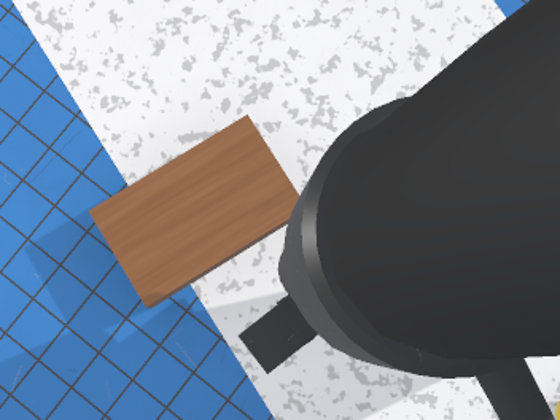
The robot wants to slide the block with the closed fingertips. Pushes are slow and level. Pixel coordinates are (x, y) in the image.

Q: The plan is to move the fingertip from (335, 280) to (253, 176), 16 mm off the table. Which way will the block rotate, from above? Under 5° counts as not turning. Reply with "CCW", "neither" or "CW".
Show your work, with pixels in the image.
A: In the image, it goes mostly up.
The center of mass is at (198, 213).
The push's line passes right of the center of mass.
Pushing up, right of the center of mass, turns it counterclockwise.
Answer: CCW
